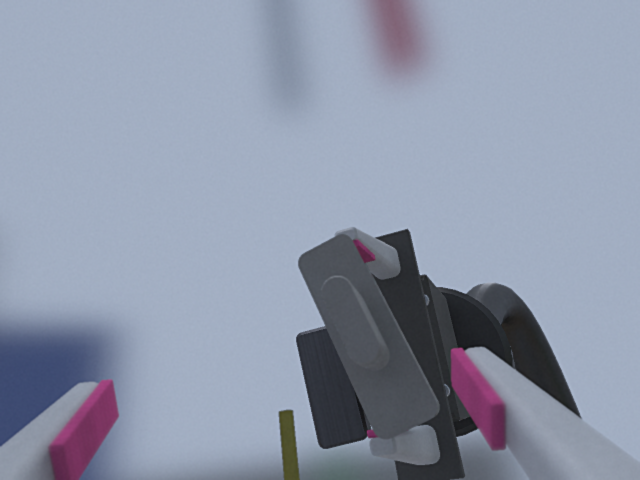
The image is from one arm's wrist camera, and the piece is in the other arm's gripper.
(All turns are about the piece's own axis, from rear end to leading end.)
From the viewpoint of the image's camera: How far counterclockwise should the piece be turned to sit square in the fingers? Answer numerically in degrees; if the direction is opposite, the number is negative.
-16

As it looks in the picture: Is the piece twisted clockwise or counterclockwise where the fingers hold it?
Counterclockwise
